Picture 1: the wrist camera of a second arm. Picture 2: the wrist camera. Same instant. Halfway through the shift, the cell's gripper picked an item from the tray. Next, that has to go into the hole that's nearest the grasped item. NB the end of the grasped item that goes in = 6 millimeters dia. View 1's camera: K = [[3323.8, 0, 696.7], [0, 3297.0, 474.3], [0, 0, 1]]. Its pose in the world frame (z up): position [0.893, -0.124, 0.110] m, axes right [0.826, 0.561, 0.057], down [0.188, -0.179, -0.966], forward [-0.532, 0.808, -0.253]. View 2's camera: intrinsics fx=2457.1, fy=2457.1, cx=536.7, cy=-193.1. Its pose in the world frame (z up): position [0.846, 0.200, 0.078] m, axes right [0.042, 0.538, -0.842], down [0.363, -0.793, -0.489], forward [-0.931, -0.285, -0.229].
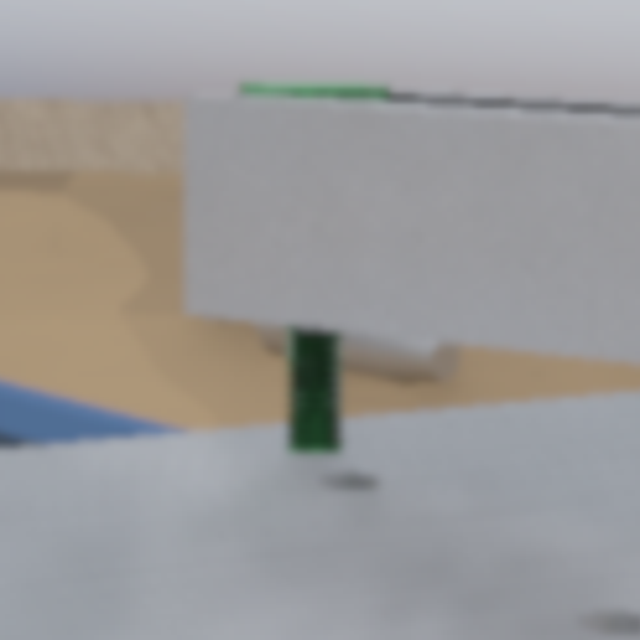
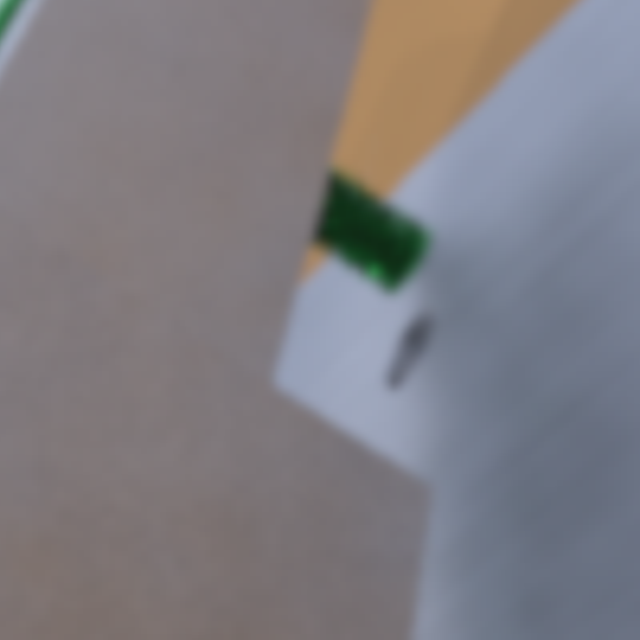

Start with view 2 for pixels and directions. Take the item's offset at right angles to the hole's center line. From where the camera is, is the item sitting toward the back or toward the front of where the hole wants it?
back

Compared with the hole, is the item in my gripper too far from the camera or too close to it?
It's too far from the camera.

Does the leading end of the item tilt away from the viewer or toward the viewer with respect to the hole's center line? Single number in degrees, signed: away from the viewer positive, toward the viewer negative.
-3

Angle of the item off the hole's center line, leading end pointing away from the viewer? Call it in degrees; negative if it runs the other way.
-3
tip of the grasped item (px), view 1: (314, 450)
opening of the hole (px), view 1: (349, 481)
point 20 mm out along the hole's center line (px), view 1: (356, 278)
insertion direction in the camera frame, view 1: [-0.06, 0.97, 0.25]
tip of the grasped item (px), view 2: (411, 263)
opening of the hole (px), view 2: (411, 346)
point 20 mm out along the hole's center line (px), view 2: (166, 220)
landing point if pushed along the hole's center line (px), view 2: (428, 272)
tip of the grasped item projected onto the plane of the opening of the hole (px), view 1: (314, 464)
